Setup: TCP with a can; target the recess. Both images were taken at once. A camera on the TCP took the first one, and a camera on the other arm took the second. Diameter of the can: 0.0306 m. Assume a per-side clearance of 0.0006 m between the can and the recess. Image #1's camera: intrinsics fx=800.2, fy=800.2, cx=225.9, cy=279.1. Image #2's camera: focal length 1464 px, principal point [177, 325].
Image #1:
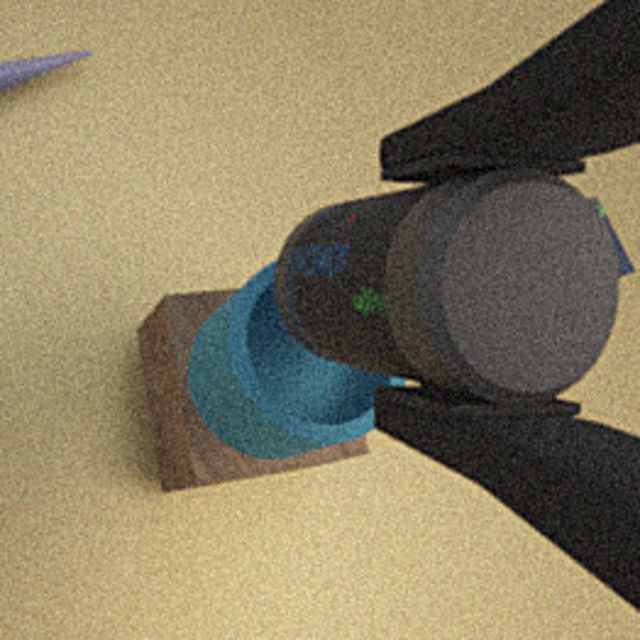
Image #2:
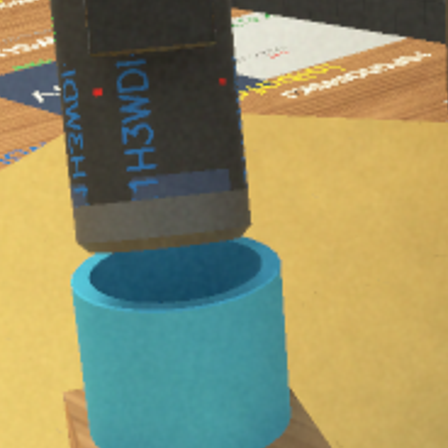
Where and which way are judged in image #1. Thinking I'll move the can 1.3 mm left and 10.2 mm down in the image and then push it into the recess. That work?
No. Tilt the can's tail end 18 degrees up in the image, pivoting on its leading end. Then make that move, and slide it straight in.
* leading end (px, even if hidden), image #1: [345, 282]
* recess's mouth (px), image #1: [322, 344]
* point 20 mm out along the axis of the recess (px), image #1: [369, 317]
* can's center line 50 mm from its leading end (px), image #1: [510, 286]
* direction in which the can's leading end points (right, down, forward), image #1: [-0.29, -0.01, 0.96]
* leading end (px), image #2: [165, 245]
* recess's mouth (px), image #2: [175, 268]
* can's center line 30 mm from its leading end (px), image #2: [147, 70]
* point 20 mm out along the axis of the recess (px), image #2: [165, 163]
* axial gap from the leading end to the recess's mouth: 8.5 mm
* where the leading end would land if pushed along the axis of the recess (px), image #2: [169, 290]
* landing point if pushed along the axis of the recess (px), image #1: [326, 295]
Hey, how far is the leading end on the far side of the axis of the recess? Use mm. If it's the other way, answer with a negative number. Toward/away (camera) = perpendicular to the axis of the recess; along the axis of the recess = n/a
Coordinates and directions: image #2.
-10.1
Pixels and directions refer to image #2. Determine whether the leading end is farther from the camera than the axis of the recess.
no
